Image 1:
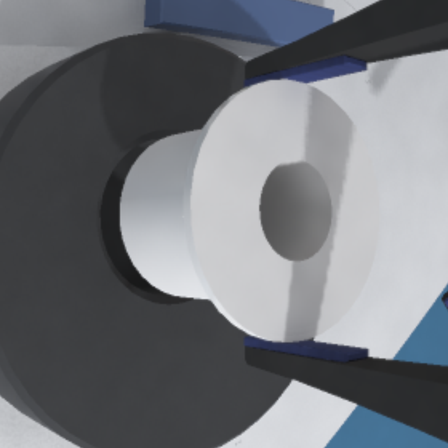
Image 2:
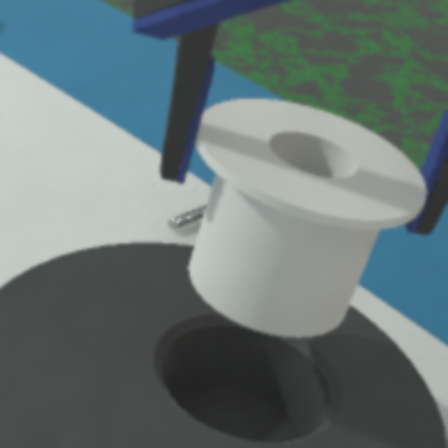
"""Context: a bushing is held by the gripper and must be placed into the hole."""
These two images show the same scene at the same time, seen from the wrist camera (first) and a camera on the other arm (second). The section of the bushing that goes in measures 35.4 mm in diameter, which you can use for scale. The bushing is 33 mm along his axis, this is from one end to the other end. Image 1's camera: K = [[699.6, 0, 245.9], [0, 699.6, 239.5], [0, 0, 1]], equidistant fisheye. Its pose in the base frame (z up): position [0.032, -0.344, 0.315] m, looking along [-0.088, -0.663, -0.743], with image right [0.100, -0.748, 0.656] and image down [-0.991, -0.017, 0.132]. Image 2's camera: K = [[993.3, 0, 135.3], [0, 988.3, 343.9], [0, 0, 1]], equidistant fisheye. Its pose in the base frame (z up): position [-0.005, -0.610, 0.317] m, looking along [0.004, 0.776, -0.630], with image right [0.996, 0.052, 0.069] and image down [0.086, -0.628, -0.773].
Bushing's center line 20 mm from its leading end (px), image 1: [250, 212]
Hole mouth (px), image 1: [173, 216]
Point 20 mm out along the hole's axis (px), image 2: [273, 302]
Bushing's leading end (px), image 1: [190, 215]
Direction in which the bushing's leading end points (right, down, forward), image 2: [-0.20, 0.76, 0.61]
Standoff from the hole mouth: 18.4 mm
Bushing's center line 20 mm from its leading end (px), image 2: [295, 207]

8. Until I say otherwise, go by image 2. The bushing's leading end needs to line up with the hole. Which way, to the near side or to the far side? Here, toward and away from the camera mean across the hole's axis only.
Near side

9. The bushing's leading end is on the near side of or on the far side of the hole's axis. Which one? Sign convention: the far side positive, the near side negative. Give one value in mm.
8.3
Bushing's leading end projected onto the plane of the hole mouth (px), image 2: [248, 349]
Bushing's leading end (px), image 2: [268, 285]
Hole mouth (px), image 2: [249, 373]

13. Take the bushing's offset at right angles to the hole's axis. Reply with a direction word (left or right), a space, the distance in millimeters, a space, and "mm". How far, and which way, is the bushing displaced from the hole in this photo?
left 2.0 mm
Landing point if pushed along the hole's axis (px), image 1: [144, 215]

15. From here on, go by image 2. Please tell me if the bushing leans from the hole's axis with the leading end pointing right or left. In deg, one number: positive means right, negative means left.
-1
